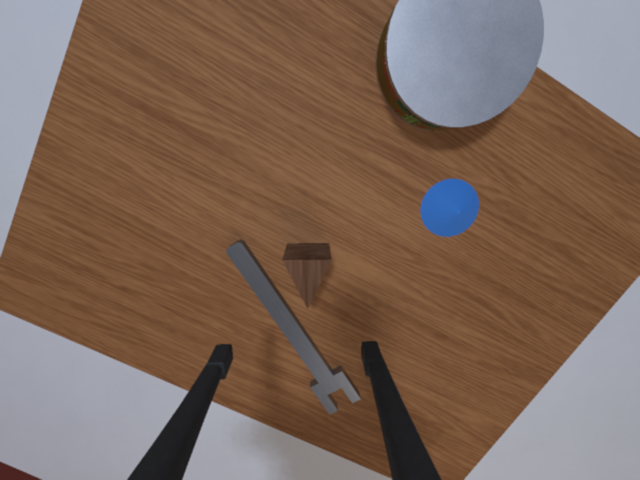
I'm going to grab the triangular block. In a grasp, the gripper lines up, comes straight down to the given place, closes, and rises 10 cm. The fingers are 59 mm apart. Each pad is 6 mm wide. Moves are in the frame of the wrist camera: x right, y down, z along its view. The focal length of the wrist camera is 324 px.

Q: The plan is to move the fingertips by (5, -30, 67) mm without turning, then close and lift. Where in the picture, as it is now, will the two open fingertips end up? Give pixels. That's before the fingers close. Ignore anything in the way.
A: (267, 271) and (355, 269)

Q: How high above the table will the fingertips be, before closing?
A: 27 mm

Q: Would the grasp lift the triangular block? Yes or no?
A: Yes

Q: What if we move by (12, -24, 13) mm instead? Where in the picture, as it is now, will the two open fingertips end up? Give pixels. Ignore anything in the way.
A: (263, 294) and (381, 292)

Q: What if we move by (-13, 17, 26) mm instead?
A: (221, 366) and (331, 364)

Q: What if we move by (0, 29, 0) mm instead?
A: (232, 415) and (361, 412)

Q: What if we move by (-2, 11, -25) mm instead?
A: (210, 403) and (364, 399)

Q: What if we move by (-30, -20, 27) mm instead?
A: (191, 297) and (299, 295)

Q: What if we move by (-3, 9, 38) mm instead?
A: (246, 344) and (348, 342)

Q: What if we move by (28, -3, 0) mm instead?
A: (294, 345) and (422, 342)

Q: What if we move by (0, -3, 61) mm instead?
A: (258, 314) and (349, 312)
